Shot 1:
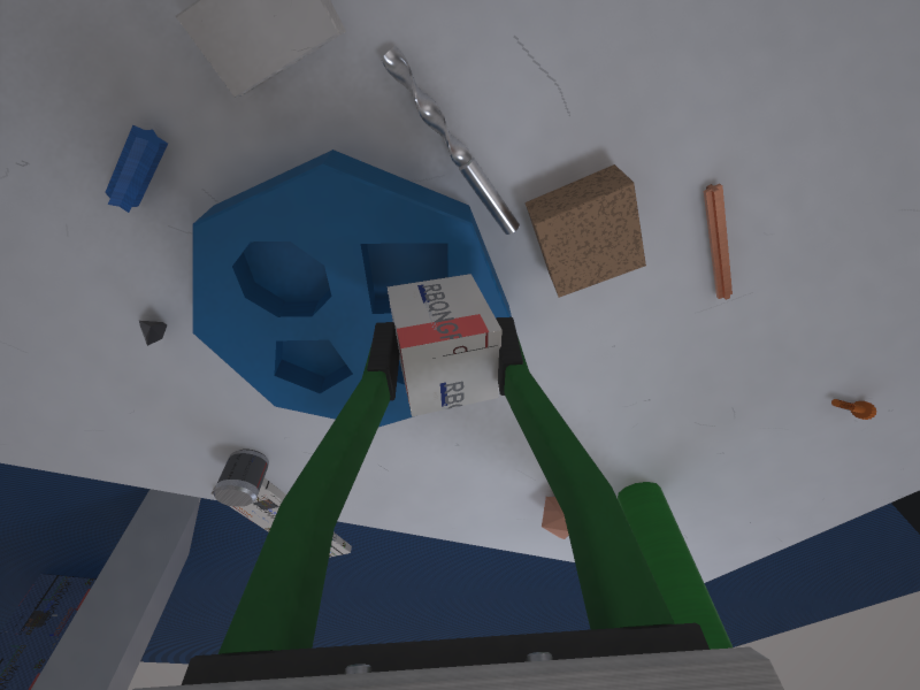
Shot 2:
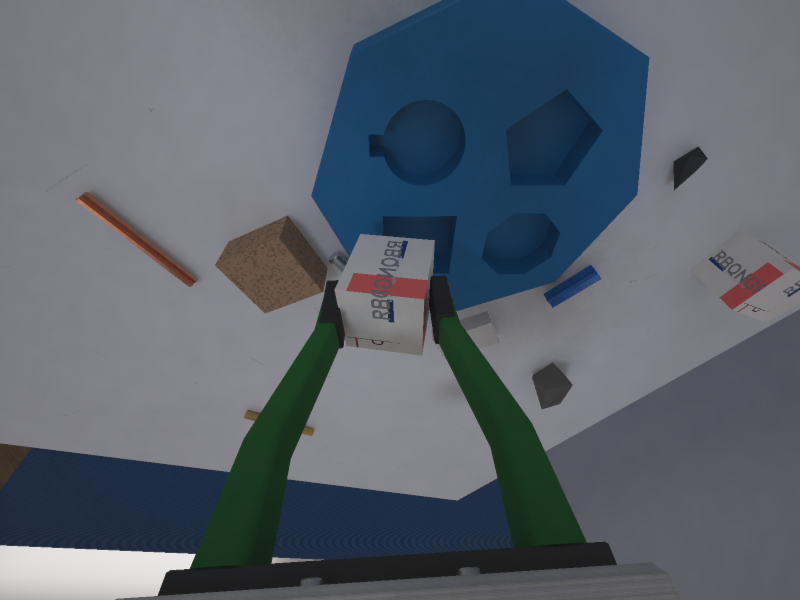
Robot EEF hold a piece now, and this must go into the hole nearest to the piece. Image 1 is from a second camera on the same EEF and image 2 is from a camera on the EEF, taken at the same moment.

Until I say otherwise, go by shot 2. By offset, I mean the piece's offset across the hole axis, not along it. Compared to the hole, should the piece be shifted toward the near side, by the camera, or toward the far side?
Toward the far side, 5 mm.

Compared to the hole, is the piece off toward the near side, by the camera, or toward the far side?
Toward the near side, 5 mm.

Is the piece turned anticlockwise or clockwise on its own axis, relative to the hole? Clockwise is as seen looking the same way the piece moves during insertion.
anticlockwise

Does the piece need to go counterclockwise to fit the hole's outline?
No

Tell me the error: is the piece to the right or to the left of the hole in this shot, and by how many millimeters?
To the left, 12 millimeters

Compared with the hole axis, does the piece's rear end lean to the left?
yes

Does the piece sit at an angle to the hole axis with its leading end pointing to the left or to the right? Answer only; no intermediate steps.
right
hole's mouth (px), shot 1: (407, 280)
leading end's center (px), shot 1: (432, 314)
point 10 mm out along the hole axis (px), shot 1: (406, 291)
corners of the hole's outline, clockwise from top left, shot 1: (360, 243), (448, 243), (448, 312), (372, 313)
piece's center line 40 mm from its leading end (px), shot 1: (453, 373)
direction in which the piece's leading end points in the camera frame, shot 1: [-0.26, -0.61, 0.74]
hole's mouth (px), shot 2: (418, 247)
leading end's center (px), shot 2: (398, 266)
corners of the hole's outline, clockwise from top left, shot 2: (382, 216), (456, 216), (448, 273), (384, 274)
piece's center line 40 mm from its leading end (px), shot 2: (381, 322)
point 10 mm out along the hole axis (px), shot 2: (419, 257)
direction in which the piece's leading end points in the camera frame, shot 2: [0.17, -0.68, 0.72]
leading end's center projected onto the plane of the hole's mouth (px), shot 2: (396, 241)
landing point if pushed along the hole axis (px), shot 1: (433, 287)
